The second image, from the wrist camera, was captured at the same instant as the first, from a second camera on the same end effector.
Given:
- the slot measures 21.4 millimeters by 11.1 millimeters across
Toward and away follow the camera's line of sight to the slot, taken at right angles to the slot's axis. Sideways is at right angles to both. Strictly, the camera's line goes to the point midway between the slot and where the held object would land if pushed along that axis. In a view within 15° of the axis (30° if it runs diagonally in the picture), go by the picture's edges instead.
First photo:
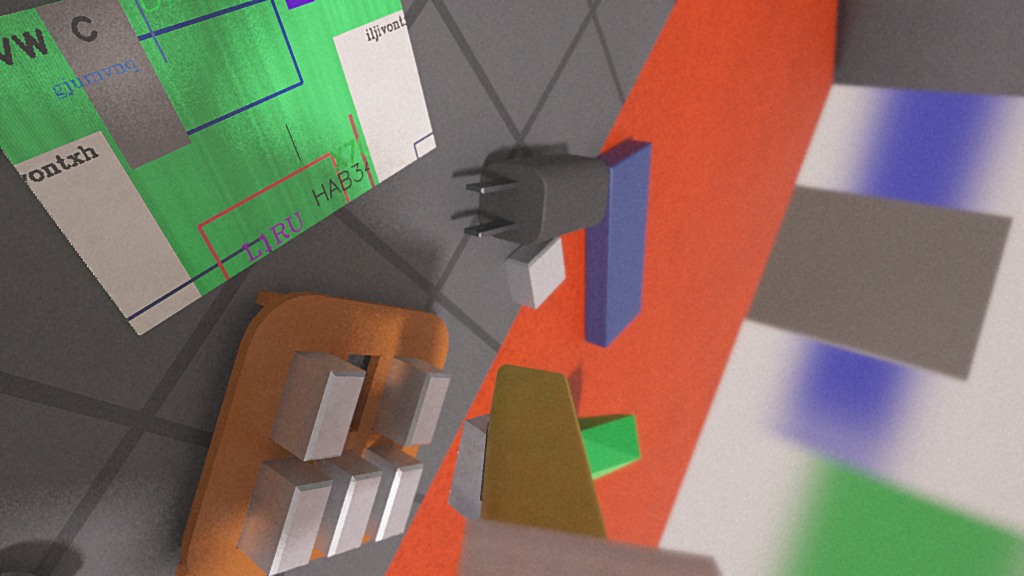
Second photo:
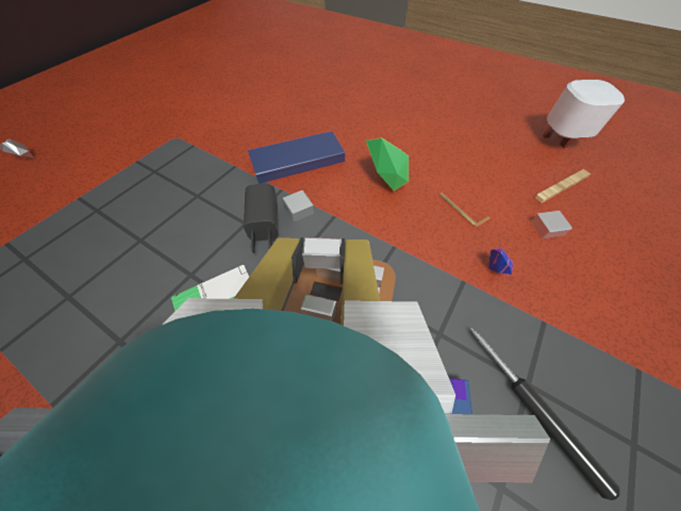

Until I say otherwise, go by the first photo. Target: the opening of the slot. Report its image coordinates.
(353, 393)
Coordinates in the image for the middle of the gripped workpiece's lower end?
(470, 454)
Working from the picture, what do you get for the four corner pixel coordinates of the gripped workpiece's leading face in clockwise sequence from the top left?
(464, 421), (492, 413), (476, 485), (449, 496)
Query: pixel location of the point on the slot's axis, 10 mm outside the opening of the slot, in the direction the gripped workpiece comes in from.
(379, 408)
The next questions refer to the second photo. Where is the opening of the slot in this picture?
(326, 291)
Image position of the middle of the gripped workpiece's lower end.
(323, 260)
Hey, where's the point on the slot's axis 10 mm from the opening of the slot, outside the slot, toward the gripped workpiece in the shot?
(325, 284)
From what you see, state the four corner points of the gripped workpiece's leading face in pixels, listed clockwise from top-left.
(308, 253), (339, 255), (338, 268), (307, 267)
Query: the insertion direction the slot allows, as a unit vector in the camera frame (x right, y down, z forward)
[-0.02, 0.54, 0.84]
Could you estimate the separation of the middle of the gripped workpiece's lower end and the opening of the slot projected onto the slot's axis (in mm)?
38.8
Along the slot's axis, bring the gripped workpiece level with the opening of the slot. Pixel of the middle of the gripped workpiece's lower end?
(326, 289)
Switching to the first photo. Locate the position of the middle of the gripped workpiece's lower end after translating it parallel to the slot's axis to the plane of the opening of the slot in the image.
(358, 393)
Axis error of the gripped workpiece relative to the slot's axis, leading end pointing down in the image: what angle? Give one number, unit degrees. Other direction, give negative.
-6.1
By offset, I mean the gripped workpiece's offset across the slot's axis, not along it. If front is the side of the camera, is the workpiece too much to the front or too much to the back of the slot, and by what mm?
Too much to the back, 1.5 mm.
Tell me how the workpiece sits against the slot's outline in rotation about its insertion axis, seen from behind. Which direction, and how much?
Counterclockwise, 12.6 degrees
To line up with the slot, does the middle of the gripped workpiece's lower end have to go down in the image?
yes
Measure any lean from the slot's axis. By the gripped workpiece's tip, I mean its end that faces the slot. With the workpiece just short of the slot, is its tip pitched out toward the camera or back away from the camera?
Back away from the camera
